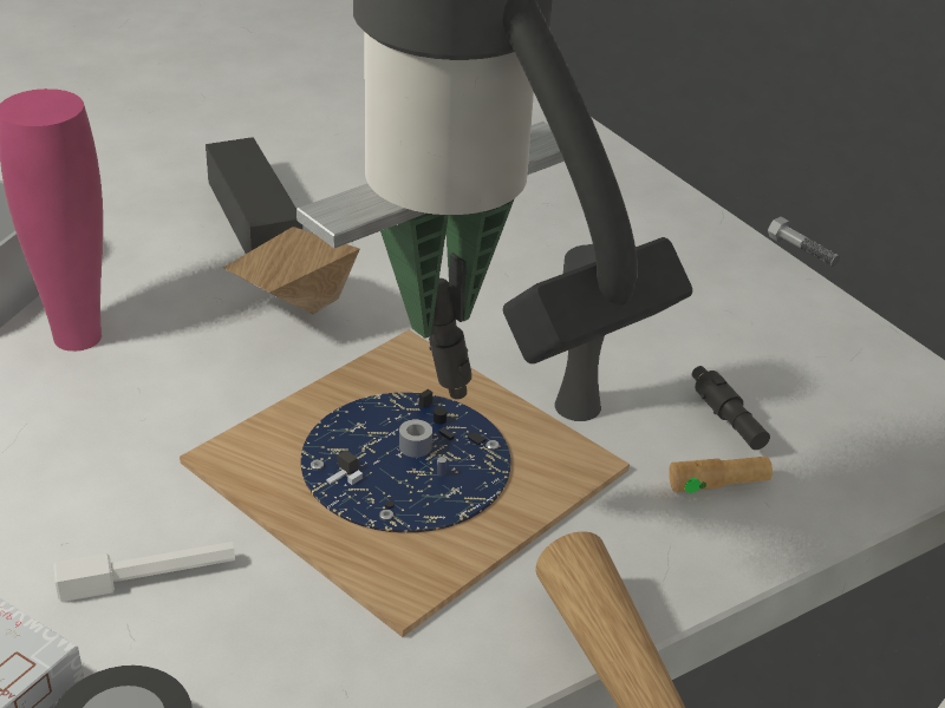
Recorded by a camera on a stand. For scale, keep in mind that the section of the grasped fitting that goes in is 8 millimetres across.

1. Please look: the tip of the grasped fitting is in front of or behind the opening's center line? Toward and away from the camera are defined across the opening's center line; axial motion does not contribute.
in front
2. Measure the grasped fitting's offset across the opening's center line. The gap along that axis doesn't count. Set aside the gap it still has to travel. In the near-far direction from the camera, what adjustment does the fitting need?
Move it farther from the camera.
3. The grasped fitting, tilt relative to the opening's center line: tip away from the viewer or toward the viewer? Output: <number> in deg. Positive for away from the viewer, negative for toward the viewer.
4
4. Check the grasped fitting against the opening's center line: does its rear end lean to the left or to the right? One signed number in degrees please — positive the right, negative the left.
-11
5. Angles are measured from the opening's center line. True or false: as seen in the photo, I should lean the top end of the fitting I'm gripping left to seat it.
False
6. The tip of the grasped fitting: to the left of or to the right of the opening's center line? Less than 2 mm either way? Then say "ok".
right
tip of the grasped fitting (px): [458, 393]
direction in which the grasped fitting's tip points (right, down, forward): [0.15, 0.74, 0.65]
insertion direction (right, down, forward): [-0.04, 0.80, 0.60]
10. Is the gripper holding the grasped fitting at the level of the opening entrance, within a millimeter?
no
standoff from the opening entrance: 53.7 mm
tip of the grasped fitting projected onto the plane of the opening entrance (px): [454, 484]
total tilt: 12°
